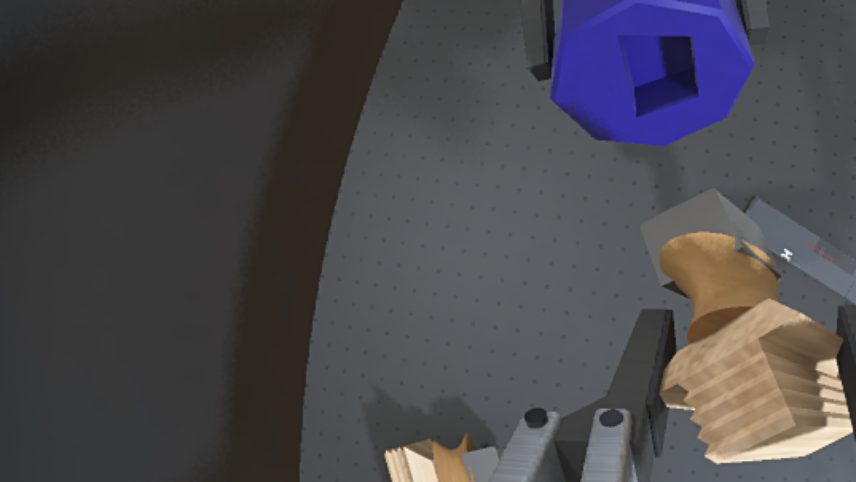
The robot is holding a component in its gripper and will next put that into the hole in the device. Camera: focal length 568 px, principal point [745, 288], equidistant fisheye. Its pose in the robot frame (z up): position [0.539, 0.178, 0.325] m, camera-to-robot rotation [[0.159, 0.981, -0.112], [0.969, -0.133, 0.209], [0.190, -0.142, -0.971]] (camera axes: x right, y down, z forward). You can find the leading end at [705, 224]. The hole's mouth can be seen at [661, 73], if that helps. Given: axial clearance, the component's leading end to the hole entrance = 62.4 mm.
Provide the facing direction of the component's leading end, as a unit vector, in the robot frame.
[-0.92, -0.16, -0.35]
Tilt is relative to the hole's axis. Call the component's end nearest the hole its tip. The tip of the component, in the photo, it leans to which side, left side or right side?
left
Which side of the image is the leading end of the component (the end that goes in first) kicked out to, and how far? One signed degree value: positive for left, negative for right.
12°
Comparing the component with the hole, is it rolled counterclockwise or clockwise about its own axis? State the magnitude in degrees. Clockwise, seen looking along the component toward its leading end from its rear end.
26° counterclockwise
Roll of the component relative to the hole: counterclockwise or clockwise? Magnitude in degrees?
26° counterclockwise
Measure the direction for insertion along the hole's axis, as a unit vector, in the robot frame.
[-0.94, 0.04, -0.33]
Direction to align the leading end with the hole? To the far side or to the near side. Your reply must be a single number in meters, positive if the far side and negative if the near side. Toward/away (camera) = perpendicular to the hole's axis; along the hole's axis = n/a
-0.0022
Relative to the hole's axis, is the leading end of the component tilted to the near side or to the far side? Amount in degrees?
0°
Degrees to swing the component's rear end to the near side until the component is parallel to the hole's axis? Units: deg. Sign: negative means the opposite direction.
0
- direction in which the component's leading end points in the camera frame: [-0.37, -0.83, 0.41]
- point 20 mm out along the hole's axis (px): [666, 114]
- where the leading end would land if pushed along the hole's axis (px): [680, 75]
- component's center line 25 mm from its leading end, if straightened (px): [718, 304]
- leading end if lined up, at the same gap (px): [681, 223]
